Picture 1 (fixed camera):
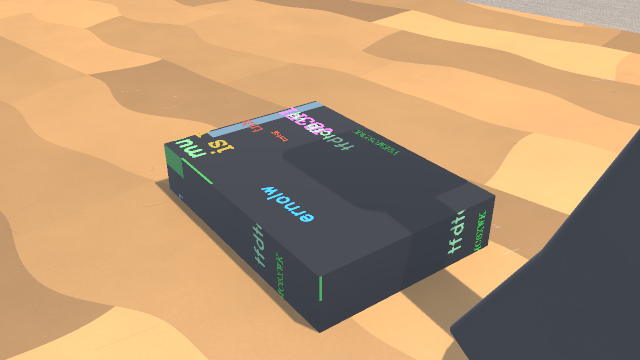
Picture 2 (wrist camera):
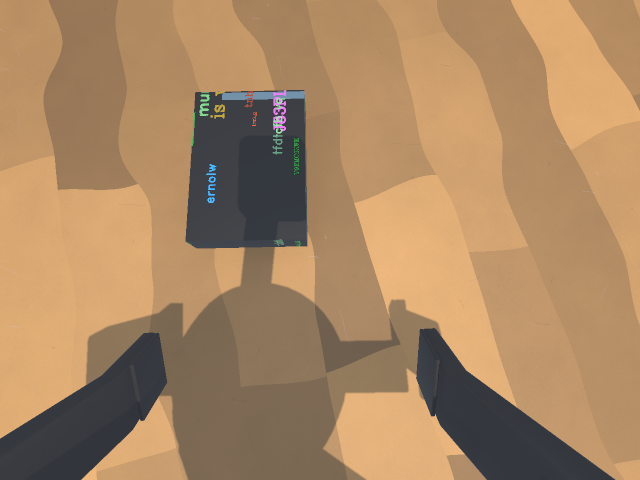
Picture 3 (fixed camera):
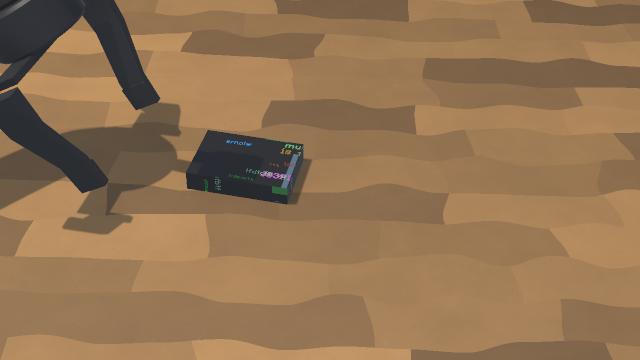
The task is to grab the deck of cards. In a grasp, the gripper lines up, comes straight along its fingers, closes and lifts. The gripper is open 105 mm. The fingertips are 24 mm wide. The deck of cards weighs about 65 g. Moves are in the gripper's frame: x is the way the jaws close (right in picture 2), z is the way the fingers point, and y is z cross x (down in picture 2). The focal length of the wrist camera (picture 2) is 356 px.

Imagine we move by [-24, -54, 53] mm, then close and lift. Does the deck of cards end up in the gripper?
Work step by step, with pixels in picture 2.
Open fingertips: [144, 205] and [350, 202]
Their height above the table: 13 mm
Way in: clear.
The fingers overlap it by 11 mm from their tips.
Width at the pads: 58 mm
Once gripped, the pads press on it head-on.
Weight: about 65 g
Center of mass: [251, 168]
The pads can hold that.
Answer: Yes.
